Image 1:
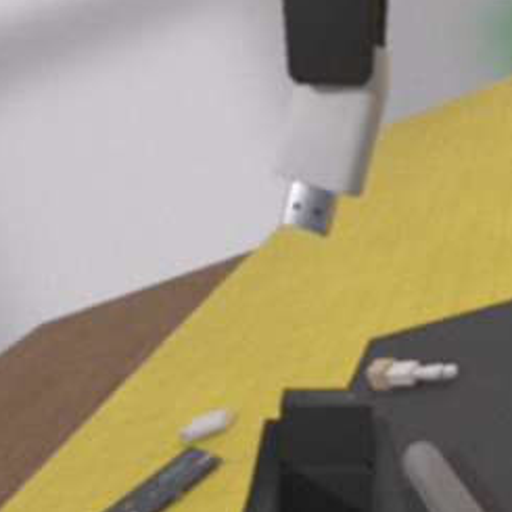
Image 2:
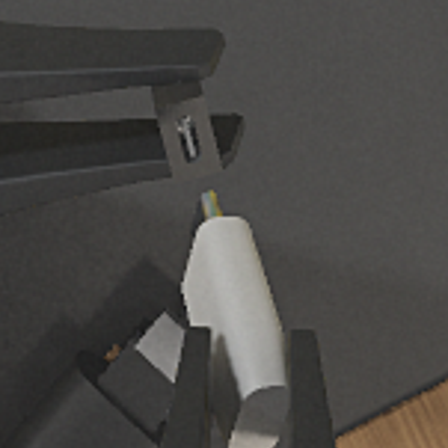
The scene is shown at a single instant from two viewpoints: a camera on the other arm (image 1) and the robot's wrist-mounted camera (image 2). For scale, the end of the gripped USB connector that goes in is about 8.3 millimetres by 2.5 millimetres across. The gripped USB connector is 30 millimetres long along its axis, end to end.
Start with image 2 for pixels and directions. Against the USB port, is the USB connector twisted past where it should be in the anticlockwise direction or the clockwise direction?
clockwise

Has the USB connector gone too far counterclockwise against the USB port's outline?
No

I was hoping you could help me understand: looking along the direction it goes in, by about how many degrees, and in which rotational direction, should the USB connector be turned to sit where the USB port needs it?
22° counterclockwise

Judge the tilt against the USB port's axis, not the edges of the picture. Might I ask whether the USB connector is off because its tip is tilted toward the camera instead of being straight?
Yes

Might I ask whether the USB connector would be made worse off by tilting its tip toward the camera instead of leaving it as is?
Yes

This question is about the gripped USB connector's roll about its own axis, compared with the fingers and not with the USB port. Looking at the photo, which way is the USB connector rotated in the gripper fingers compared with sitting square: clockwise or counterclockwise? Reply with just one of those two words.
clockwise

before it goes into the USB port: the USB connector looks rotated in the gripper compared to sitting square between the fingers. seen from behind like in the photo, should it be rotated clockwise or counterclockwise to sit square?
counterclockwise

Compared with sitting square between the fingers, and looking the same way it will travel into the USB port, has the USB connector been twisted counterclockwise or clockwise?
clockwise

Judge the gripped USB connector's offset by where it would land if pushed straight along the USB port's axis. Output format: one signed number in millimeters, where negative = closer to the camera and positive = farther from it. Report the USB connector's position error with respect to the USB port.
-3

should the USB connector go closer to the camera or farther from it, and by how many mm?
farther from the camera, 3 mm

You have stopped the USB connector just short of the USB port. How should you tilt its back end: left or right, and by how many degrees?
Left, 3°
